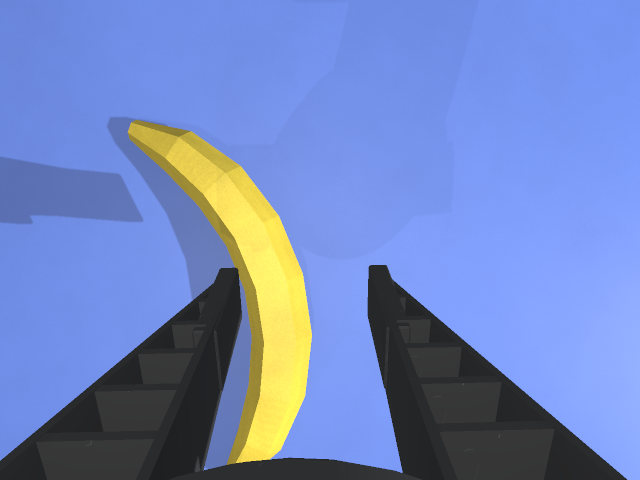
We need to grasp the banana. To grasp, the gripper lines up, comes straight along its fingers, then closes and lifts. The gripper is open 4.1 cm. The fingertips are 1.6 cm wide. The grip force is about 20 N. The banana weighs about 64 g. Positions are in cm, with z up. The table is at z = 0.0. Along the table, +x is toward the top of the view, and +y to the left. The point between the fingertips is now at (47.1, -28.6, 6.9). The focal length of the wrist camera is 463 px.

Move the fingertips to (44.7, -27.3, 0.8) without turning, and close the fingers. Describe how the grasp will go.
It's held firmly, and lifts cleanly.
